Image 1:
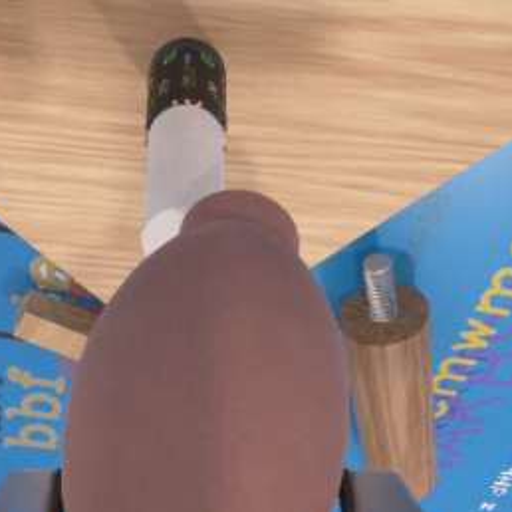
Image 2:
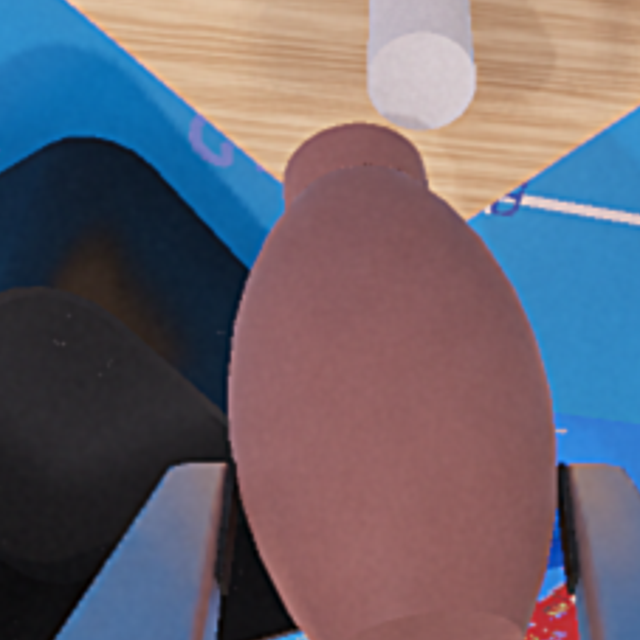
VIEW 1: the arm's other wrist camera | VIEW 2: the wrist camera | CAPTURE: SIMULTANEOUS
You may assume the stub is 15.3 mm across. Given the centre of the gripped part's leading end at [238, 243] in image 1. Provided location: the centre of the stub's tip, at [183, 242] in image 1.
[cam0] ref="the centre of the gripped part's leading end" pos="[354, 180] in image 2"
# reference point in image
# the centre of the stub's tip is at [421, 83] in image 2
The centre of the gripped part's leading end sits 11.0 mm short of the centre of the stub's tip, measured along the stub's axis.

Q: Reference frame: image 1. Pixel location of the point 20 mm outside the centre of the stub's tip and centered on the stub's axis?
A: [182, 318]

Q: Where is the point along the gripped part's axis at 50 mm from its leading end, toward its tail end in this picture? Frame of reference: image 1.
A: [200, 466]

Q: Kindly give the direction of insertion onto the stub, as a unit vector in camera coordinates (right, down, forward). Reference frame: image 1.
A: [0.00, -0.79, 0.62]

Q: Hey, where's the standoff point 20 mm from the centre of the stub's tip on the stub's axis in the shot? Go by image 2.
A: [423, 170]

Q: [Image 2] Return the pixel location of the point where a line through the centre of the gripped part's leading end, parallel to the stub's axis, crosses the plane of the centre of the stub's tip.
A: [356, 134]

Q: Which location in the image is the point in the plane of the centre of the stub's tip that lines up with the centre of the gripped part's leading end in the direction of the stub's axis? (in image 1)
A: [237, 203]

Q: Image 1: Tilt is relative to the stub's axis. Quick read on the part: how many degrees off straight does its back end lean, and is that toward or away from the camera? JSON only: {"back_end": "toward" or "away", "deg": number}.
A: {"back_end": "toward", "deg": 4.0}

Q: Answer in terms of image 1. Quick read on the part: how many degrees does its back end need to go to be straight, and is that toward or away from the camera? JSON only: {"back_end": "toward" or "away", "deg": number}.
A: {"back_end": "away", "deg": 4.0}

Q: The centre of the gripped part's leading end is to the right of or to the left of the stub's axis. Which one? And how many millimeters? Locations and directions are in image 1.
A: right, 9.5 mm

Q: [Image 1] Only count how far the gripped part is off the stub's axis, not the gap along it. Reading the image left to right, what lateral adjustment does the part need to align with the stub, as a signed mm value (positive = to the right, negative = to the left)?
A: -9.5 mm

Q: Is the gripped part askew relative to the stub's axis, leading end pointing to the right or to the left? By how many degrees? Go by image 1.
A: right, 7.2°

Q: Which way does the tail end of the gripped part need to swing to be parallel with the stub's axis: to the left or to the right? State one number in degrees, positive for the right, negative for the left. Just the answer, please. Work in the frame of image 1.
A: 7.2

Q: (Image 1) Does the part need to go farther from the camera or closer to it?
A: Farther from the camera, by 8.3 mm.

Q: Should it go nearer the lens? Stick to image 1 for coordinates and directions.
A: No
